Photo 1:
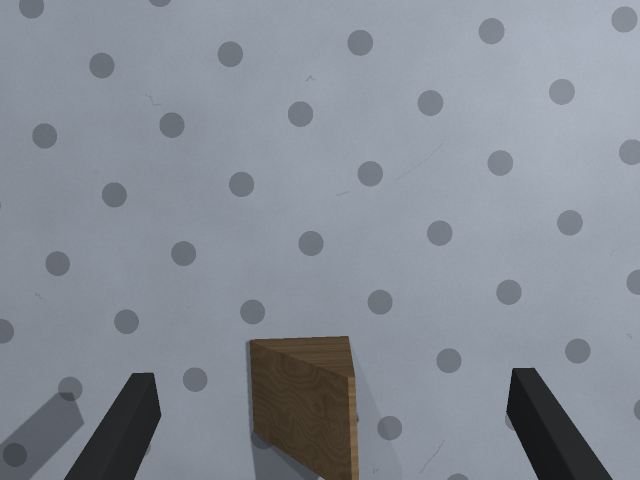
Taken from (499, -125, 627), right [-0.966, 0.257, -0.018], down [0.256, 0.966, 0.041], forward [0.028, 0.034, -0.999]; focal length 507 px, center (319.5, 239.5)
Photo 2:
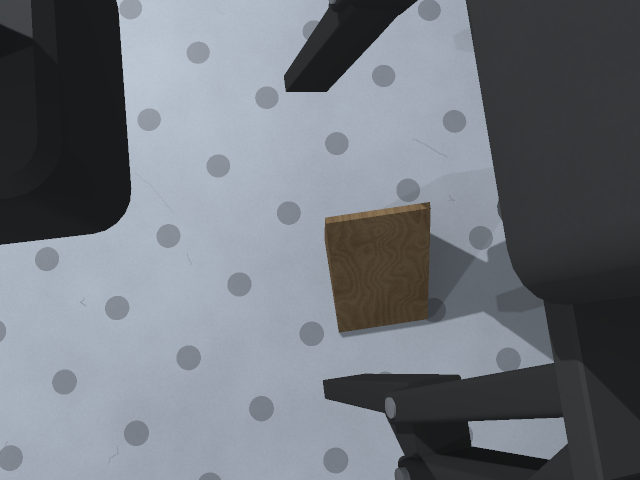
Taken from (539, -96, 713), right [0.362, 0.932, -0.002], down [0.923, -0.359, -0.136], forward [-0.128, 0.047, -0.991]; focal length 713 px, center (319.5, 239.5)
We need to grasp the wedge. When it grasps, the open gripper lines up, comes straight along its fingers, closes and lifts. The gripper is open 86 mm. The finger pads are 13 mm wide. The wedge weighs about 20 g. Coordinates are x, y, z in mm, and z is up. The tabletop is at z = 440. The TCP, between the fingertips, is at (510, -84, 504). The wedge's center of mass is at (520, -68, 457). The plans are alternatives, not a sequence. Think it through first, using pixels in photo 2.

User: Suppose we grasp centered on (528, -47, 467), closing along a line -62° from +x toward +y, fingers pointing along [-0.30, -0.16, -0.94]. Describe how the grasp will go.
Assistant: Open fingertips: (365, 352) and (520, 165)
Their height above the table: 27 mm
Way in: clear.
The fingers overlap it by 3 mm from their tips.
They meet a corner or a slope.
That's too steep for friction to hold.
Answer: It slips out as the fingers close.

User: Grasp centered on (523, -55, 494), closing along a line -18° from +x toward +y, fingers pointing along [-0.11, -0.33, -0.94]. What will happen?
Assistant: Open fingertips: (418, 107) and (439, 381)
Their height above the table: 54 mm
Way in: clear.
Between the pads: nothing. They close 4 mm short of it.
Answer: The fingers miss it, and close on air.
